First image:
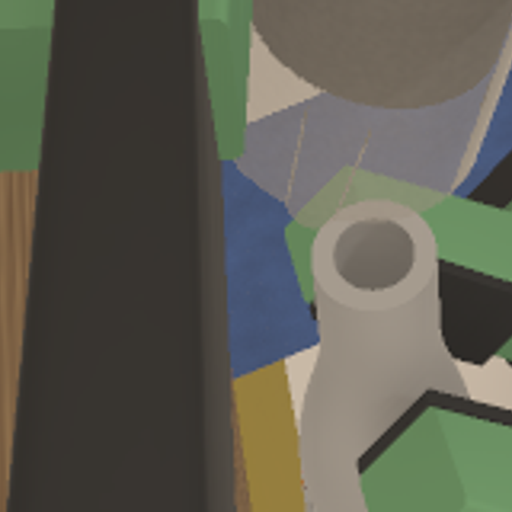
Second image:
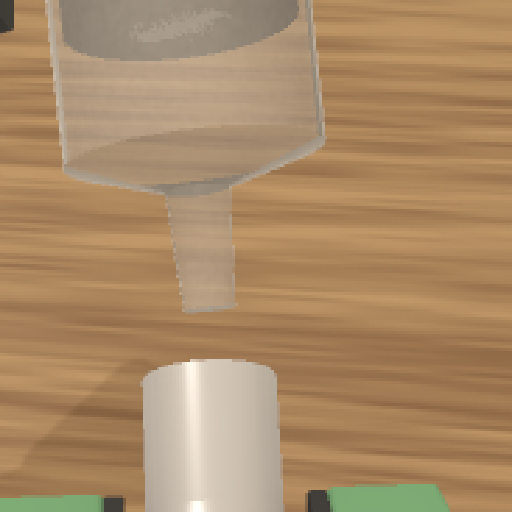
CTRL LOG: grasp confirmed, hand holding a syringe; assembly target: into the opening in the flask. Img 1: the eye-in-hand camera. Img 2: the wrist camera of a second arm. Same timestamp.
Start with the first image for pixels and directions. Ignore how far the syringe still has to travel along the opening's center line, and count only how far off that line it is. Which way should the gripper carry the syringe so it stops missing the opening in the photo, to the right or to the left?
It should carry it to the right.

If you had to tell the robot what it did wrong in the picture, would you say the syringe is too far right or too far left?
I'd say it's too far left.

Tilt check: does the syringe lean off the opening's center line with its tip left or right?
left

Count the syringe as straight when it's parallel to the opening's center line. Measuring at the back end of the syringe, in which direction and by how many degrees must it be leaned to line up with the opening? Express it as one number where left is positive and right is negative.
+15°

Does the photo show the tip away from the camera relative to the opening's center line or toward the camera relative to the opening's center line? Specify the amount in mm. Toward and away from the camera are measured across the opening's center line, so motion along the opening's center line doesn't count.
0 mm
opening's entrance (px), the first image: (374, 253)
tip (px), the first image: (312, 205)
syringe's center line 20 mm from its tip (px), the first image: (360, 50)
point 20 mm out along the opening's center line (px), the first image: (363, 106)
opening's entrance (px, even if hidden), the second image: (209, 380)
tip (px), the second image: (209, 308)
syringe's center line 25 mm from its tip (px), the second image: (181, 35)
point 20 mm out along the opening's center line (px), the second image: (199, 167)
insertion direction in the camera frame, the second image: [0.03, 0.98, -0.22]
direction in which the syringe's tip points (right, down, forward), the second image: [0.10, 0.99, 0.04]
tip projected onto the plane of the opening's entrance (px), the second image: (213, 396)
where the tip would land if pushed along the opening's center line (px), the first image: (318, 264)

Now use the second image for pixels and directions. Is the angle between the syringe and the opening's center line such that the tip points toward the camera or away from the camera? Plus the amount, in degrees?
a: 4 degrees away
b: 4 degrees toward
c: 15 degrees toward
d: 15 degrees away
d

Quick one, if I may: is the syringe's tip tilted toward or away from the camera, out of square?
Away
